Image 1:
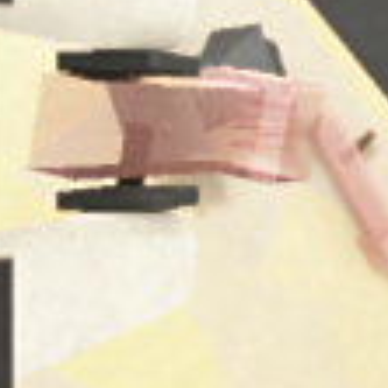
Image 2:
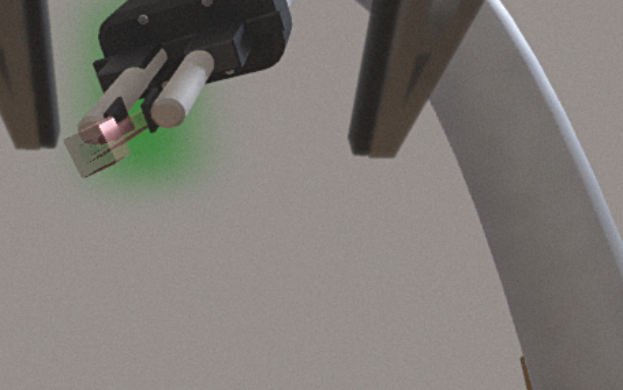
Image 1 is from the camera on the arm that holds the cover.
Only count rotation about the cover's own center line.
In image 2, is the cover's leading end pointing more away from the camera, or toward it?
Toward
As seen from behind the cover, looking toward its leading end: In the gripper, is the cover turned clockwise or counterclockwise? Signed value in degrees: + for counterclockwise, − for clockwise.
-12
